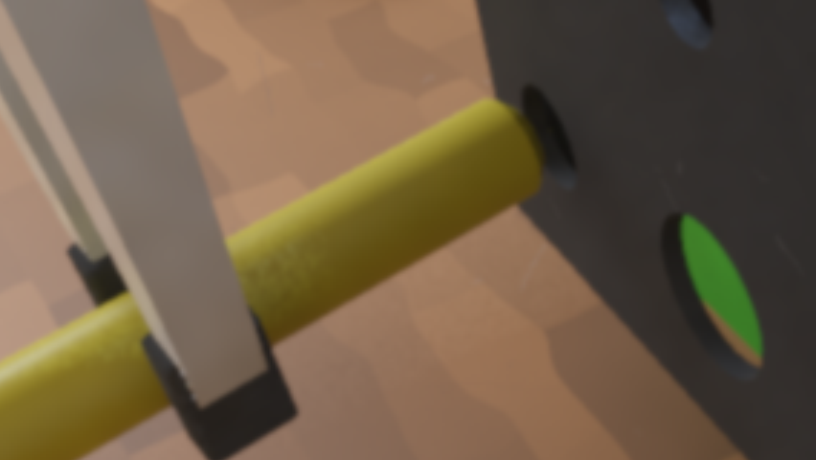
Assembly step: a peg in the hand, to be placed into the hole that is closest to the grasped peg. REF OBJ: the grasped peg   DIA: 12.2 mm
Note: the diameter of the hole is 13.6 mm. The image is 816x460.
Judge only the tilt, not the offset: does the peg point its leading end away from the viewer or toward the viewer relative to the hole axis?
away
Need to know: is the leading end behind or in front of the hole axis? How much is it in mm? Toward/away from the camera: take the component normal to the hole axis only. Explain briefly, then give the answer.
Leading end at (523, 139), hole at (548, 137)
Gap along the axis ≈ 4.8 mm
Pushed straight in, it lands at (559, 123)
Its miss has a component of 15.1 px toward the viewer
Scale that way ≈ 2.65 px/mm
Offset = 15.1 / 2.65 = 5.7 mm
=> in front, 5.7 mm
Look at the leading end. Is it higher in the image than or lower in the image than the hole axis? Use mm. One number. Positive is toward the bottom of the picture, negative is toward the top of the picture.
-1.0
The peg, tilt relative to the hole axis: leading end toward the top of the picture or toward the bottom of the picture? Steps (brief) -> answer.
Leading end at (523, 139)
50 mm back along its center line: (129, 361)
If it were straight, that would be at (105, 321)
The difference has a component of 45.3 px toward the bottom of the picture
At about 9.78 px/mm, that's 45.3 / 9.78 = 4.6 mm
Its tail end leans asin(4.6 / 50) = 5° that way, so its leading end points toward the top of the picture
=> up
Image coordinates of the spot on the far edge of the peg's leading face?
(510, 145)
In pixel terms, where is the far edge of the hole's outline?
(533, 143)
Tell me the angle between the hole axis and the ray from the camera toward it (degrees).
72 deg
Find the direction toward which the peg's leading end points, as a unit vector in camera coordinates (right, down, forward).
[0.78, -0.51, 0.37]
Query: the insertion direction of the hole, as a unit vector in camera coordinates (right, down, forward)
[0.86, -0.42, 0.29]
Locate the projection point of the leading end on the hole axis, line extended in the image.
(513, 152)
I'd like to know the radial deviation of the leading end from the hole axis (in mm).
5.8 mm
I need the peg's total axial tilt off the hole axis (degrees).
8 deg
